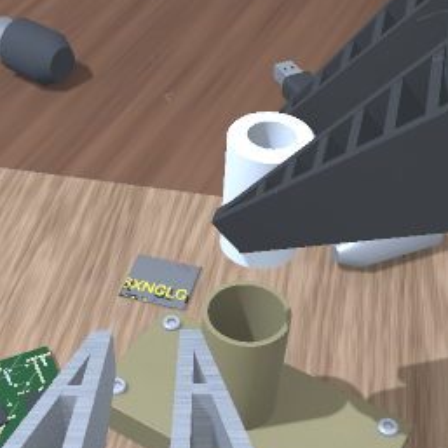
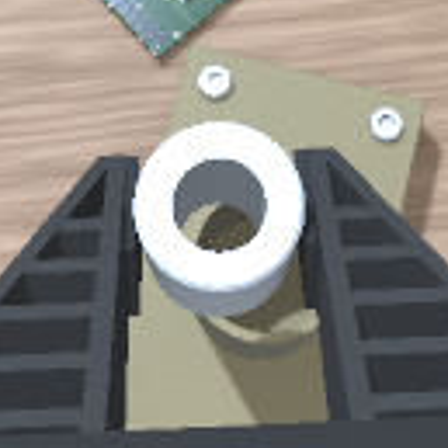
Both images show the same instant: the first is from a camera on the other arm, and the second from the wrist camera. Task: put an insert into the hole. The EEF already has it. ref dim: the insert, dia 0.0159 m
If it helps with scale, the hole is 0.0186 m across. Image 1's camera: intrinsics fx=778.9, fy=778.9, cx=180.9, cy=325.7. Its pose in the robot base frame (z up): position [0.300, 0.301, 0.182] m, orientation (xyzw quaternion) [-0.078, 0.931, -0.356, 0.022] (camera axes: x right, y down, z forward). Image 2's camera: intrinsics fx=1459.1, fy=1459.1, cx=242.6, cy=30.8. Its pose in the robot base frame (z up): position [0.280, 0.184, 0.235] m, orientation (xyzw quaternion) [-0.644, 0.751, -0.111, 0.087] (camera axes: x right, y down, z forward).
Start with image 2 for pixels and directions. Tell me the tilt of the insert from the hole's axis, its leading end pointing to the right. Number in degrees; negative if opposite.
0
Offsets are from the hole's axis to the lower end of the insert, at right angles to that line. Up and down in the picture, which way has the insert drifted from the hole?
Down
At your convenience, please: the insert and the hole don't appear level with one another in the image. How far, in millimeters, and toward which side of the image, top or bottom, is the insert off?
Toward the bottom, 1.9 mm
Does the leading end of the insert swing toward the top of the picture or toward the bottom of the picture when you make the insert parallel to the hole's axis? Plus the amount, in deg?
0 degrees
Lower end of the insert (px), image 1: x=258, y=242
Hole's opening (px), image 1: x=246, y=312
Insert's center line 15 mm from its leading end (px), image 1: x=265, y=183
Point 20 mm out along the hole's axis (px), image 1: x=253, y=250
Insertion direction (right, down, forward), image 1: [-0.01, 0.67, 0.75]
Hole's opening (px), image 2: x=266, y=259
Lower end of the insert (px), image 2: x=218, y=243
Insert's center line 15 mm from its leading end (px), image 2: x=219, y=222
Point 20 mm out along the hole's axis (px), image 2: x=271, y=236
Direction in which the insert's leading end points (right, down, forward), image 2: [-0.02, 0.28, 0.96]
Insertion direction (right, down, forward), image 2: [-0.01, 0.28, 0.96]
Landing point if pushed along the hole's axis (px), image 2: x=219, y=274
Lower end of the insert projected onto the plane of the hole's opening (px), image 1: x=248, y=332
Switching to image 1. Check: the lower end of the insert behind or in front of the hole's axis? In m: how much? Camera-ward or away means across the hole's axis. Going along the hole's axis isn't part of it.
0.0063 m in front
